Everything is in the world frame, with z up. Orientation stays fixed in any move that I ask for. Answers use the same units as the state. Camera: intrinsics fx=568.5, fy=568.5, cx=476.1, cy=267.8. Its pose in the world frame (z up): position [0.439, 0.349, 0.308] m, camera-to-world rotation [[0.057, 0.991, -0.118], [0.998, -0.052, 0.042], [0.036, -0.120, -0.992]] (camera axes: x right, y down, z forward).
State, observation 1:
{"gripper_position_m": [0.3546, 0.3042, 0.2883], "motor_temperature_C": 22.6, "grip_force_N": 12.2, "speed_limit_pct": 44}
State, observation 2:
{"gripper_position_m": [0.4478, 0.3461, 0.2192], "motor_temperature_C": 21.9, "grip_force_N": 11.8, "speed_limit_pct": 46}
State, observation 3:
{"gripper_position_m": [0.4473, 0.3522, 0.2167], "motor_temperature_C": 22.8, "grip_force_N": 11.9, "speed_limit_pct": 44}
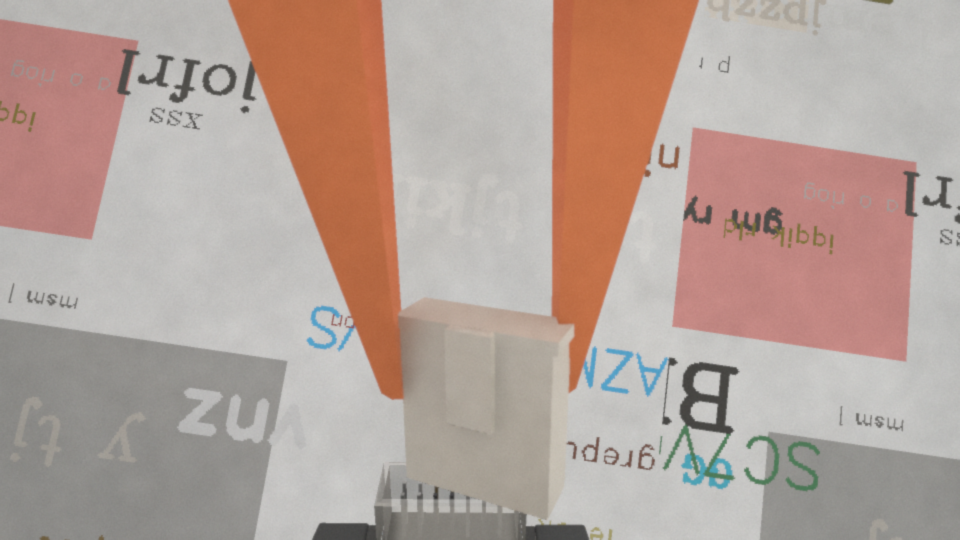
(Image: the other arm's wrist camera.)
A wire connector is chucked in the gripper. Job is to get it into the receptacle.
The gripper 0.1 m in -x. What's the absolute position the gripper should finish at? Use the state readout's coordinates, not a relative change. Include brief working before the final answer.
Now at [0.4473, 0.3522, 0.2167]
Move by [-0.1000, 0.0000, 0.0000]
x: 0.4473 - 0.1000 = 0.3473
y: 0.3522 + 0.0000 = 0.3522
z: 0.2167 + 0.0000 = 0.2167
Answer: [0.3473, 0.3522, 0.2167]

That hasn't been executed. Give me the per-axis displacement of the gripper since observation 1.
[0.0927, 0.0480, -0.0716]

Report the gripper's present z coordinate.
0.2167

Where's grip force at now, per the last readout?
11.9 N
